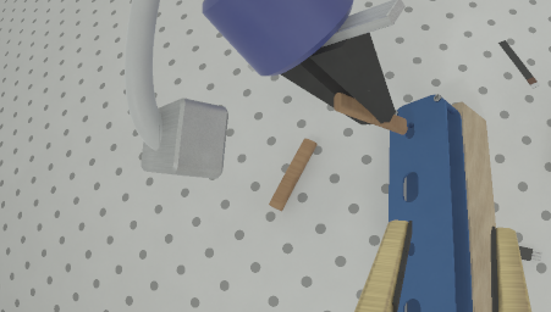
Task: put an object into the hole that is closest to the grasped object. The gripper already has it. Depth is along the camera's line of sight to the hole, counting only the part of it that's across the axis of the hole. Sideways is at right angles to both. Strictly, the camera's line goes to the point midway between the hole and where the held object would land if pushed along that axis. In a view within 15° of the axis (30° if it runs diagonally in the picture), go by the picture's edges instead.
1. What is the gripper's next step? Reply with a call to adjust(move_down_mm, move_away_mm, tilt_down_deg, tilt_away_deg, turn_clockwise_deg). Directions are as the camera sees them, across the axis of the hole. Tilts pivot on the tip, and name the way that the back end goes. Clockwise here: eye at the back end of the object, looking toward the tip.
adjust(-0.2, 2.3, -9, 2, 1)

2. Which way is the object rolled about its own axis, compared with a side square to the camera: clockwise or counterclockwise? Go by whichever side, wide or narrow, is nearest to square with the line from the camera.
Counterclockwise

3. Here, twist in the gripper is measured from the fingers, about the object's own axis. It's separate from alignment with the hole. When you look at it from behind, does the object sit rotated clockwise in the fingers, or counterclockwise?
counterclockwise

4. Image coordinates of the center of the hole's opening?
(409, 130)

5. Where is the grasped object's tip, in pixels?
(403, 126)

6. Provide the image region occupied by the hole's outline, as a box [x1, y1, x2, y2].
[405, 122, 414, 138]

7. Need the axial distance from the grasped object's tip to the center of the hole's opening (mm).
10 mm

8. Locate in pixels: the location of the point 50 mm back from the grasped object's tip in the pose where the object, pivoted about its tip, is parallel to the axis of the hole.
(355, 94)

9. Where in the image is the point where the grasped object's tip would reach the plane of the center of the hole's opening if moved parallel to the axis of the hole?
(411, 132)

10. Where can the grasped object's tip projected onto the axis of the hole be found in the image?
(401, 124)
